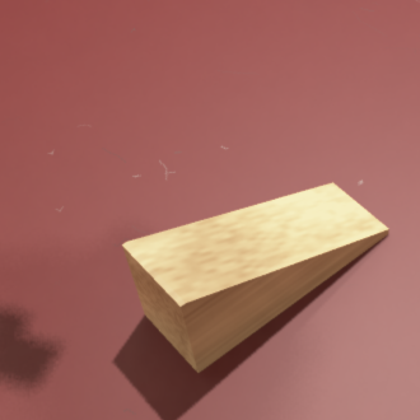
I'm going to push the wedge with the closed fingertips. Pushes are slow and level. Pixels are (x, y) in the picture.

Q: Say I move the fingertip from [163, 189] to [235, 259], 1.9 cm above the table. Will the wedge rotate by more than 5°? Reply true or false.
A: false
